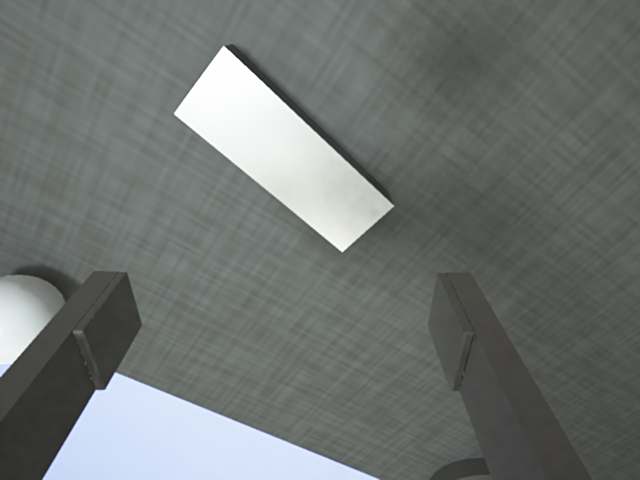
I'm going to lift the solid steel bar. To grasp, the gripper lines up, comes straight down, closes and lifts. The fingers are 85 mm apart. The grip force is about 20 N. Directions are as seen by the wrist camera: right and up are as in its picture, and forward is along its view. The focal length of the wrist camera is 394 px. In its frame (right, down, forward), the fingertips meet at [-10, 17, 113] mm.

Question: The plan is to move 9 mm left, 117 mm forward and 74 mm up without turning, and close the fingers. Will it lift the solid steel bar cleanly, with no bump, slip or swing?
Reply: No
